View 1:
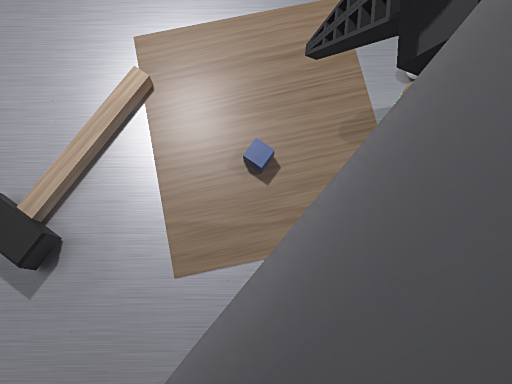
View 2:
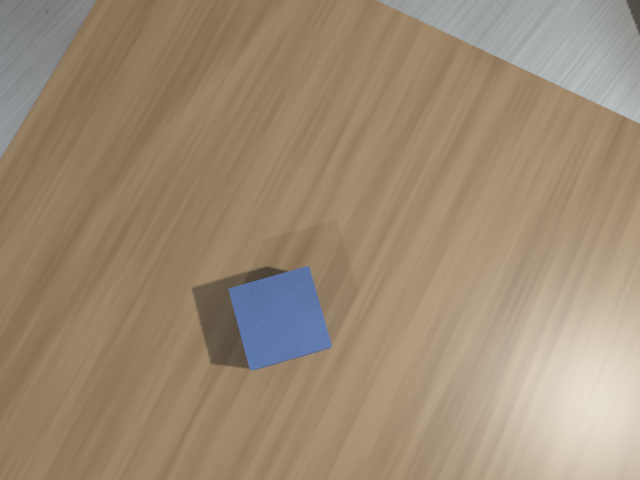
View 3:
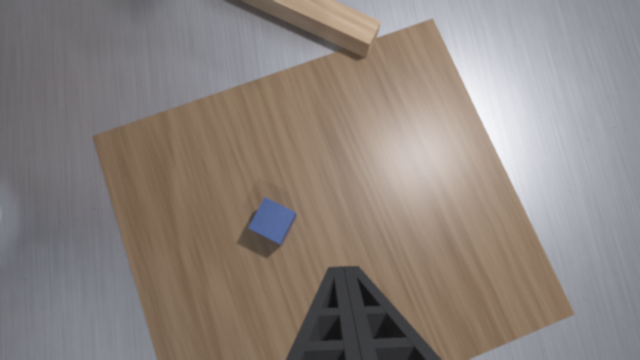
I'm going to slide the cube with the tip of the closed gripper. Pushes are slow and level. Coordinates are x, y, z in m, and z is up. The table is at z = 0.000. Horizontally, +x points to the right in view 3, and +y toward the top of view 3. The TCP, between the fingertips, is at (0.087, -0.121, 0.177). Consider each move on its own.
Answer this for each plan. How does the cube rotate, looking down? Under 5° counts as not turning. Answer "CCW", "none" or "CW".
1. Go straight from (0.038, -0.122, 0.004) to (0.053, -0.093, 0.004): CCW
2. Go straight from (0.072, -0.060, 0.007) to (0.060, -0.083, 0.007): CW
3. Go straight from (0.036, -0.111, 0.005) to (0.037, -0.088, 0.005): CW
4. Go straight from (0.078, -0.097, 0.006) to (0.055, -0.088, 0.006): none
